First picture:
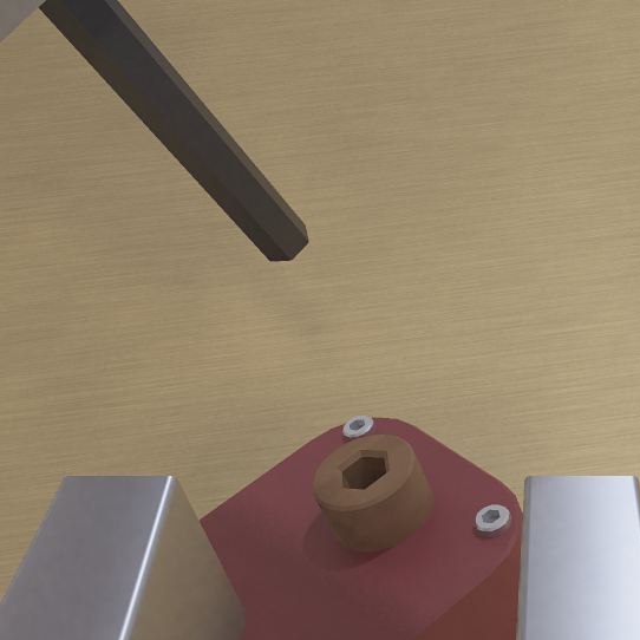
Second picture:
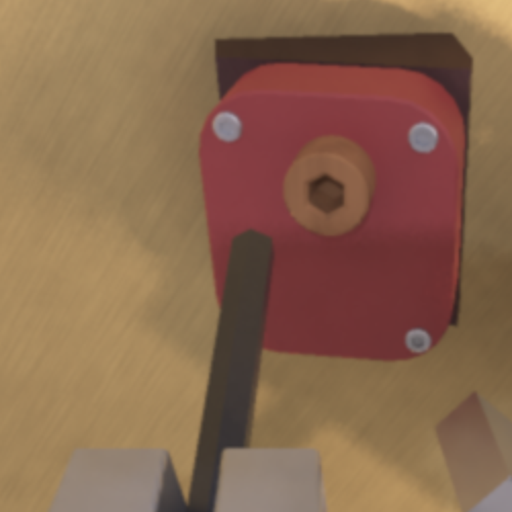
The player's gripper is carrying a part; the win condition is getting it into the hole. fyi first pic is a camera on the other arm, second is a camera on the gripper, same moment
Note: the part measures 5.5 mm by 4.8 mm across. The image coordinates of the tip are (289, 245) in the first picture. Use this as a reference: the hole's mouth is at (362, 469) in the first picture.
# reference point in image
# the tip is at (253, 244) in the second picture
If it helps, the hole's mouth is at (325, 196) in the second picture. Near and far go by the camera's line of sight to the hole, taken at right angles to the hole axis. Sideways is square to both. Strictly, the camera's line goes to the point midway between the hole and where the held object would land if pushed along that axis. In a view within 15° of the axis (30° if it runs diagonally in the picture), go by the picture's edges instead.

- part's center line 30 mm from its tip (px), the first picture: (97, 25)
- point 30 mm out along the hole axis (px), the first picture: (257, 263)
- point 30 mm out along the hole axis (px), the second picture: (280, 290)
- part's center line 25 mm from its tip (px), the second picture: (230, 401)
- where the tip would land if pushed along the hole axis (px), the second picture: (301, 161)
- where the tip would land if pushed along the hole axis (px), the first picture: (379, 434)
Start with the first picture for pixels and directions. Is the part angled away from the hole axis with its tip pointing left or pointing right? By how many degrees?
right, 13°
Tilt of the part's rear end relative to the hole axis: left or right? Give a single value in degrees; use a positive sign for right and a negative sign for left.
-13
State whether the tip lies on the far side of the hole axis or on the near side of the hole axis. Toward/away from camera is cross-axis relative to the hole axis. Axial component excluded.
far side
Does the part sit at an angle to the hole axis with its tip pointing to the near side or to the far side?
far side
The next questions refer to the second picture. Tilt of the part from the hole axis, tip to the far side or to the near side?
near side
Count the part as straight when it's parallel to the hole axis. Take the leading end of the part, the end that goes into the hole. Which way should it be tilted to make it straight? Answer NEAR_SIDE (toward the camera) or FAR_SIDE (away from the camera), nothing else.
FAR_SIDE
